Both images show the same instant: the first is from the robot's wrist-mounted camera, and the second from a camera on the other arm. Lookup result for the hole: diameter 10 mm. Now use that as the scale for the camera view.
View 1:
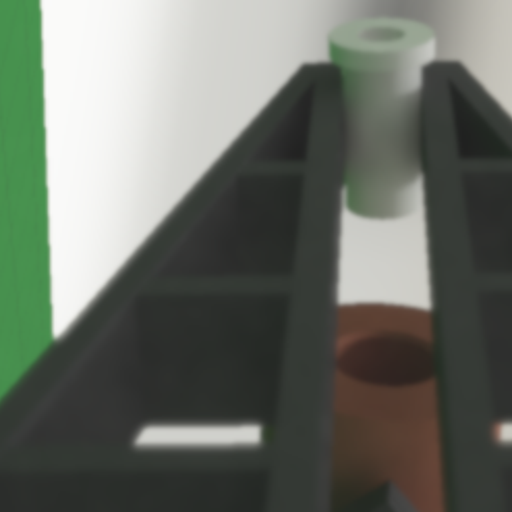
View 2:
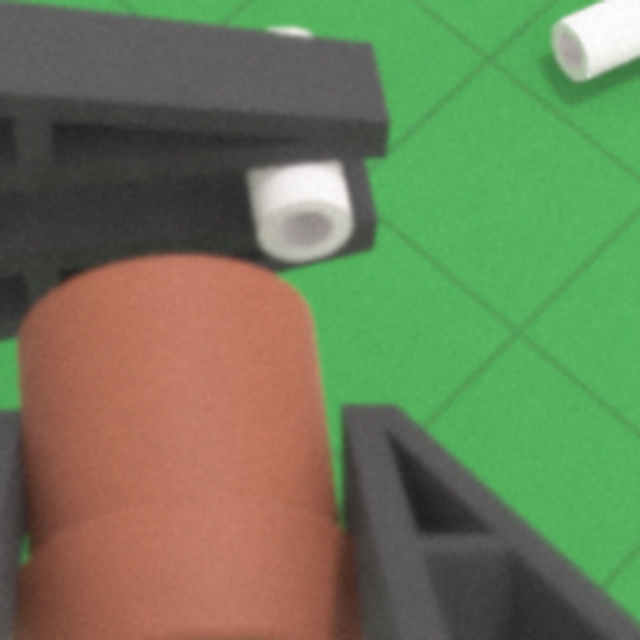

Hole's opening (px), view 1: (386, 357)
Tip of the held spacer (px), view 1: (383, 203)
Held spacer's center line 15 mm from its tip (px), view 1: (381, 61)
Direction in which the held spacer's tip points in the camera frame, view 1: [0.01, 0.95, 0.32]
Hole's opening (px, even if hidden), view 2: (165, 340)
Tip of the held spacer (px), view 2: (305, 230)
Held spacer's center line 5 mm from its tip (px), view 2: (296, 183)
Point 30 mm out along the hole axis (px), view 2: (137, 40)
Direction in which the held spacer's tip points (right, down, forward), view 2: [0.11, 0.81, -0.58]
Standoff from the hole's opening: 0.010 m
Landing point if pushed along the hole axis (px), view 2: (320, 338)
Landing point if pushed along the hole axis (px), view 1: (375, 298)
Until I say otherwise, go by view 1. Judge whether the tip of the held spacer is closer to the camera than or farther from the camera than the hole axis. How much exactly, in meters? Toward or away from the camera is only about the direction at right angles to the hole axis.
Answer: Farther, 0.012 m
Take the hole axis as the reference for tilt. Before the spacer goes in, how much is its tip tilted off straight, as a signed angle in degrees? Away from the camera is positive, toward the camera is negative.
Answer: +1.8°
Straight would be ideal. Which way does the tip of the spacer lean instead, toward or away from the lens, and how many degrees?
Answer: Away from the lens, 1.8°
